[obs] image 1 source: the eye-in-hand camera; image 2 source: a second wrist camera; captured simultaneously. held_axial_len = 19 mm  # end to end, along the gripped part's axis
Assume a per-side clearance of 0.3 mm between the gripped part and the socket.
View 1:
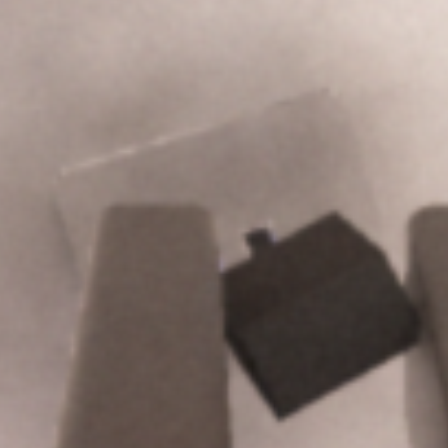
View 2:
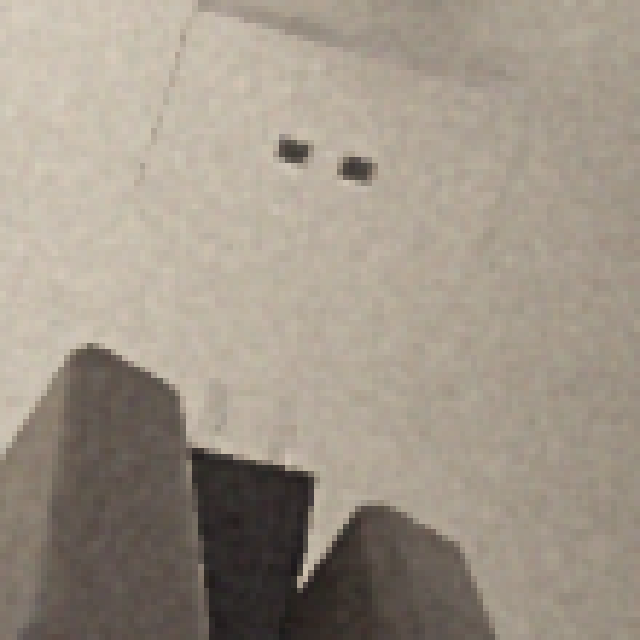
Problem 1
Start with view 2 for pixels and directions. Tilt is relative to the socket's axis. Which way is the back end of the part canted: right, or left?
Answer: It's canted left.

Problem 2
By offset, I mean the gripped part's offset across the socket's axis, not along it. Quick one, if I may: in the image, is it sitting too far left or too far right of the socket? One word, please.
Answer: left

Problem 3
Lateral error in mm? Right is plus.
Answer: -1.8 mm

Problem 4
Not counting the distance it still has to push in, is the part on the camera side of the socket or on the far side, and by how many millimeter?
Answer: On the far side, 2.3 mm.

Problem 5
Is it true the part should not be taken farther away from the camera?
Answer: Yes

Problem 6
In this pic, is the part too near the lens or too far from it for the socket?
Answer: Too far

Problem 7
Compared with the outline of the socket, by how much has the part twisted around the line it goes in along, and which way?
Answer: Anticlockwise, 10°.

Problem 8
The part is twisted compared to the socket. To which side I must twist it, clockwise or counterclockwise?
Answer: Clockwise

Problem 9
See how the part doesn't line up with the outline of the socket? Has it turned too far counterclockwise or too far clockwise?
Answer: counterclockwise

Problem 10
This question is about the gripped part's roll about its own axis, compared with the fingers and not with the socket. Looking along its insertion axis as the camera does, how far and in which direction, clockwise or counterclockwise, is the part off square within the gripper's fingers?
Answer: It's 27° counterclockwise off square in the fingers.

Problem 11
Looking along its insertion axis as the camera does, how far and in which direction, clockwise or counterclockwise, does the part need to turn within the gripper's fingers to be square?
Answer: It needs to turn 27° clockwise in the fingers.

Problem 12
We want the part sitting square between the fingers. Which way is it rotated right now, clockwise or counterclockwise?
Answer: Right now it's rotated counterclockwise, by 27°.
